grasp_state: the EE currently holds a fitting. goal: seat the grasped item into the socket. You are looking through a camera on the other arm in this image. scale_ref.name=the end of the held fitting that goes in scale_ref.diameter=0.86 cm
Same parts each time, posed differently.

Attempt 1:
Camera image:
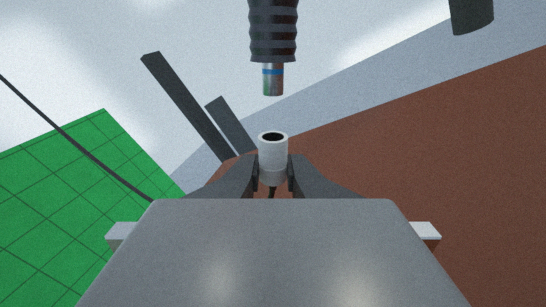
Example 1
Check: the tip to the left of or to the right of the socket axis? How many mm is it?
0 mm
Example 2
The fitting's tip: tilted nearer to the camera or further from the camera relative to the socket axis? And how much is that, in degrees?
0.0 deg

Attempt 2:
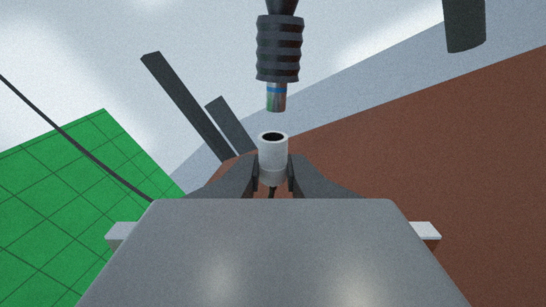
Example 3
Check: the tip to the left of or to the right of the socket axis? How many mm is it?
1 mm right
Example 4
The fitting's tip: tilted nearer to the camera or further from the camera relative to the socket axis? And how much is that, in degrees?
0.7 deg nearer

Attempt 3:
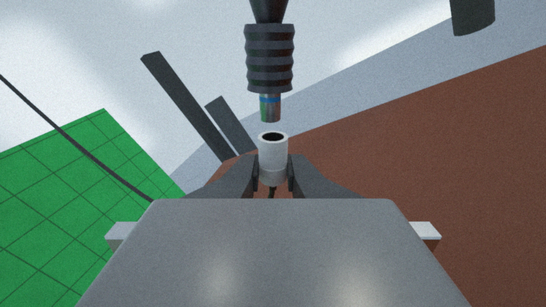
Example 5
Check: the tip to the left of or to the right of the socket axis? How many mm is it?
1 mm left
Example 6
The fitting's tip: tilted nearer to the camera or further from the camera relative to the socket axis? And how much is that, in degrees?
1.5 deg further
